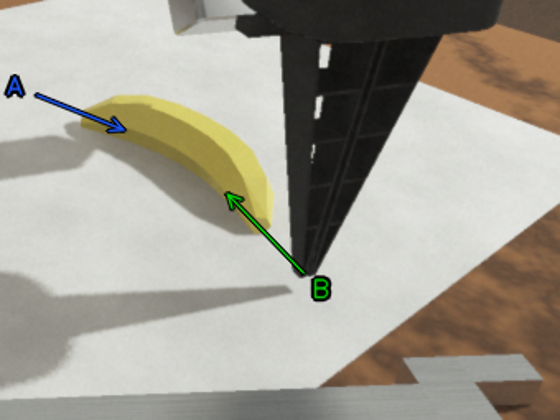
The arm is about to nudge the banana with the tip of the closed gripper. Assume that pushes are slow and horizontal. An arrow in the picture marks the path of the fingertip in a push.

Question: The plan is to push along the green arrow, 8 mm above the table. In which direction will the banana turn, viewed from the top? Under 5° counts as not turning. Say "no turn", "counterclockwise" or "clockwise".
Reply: no turn
